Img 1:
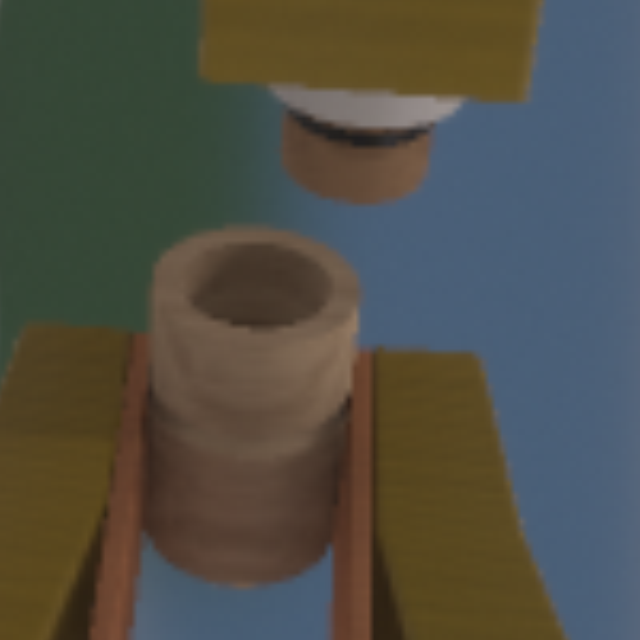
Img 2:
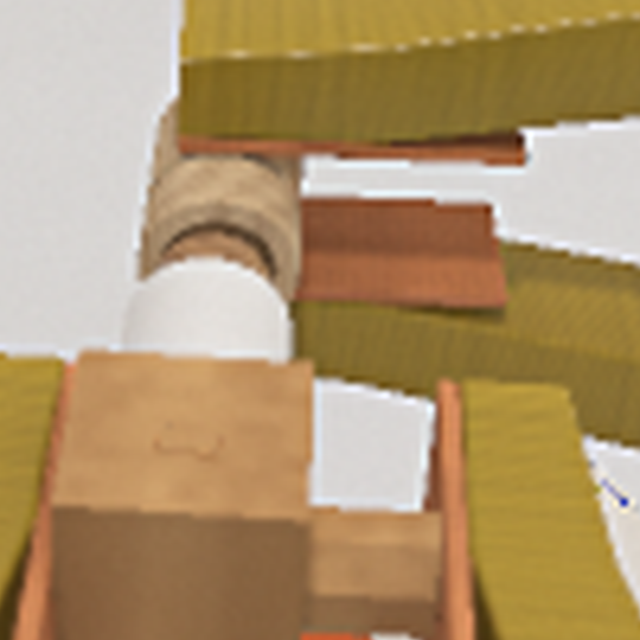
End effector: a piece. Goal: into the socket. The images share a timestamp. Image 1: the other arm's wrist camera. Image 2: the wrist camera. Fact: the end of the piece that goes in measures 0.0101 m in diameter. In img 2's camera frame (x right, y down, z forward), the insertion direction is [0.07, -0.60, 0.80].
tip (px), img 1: [353, 166]
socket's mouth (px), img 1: [256, 284]
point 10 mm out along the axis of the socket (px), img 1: [265, 162]
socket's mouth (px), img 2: [217, 270]
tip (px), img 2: [212, 280]
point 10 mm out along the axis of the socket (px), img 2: [211, 336]
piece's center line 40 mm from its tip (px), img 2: [179, 602]
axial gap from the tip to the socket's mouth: 10 mm
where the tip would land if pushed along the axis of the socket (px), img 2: [218, 215]
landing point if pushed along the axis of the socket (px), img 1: [341, 288]
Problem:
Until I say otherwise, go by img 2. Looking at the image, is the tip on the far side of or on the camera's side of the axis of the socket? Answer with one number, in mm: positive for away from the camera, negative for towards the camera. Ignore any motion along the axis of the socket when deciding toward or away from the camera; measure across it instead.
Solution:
-6
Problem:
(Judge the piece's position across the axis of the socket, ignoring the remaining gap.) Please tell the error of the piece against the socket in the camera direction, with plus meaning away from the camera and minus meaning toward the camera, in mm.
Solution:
-6 mm
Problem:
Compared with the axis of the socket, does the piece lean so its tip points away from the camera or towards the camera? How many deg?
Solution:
away, 1.3°
